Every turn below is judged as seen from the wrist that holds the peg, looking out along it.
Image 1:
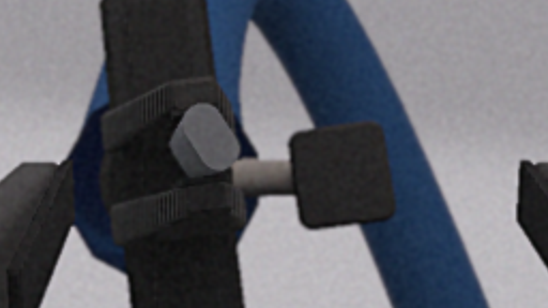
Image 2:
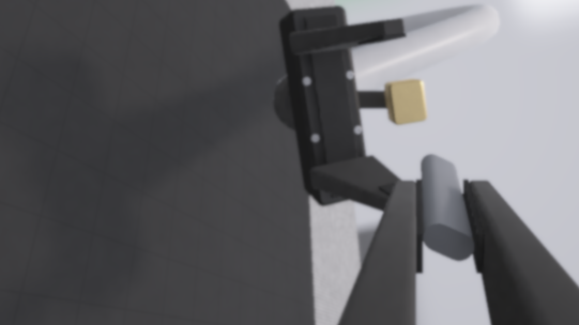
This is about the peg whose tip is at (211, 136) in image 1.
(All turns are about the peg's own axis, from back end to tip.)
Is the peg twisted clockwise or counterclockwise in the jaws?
Clockwise
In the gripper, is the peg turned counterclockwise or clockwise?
Clockwise
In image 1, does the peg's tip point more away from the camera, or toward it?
Toward
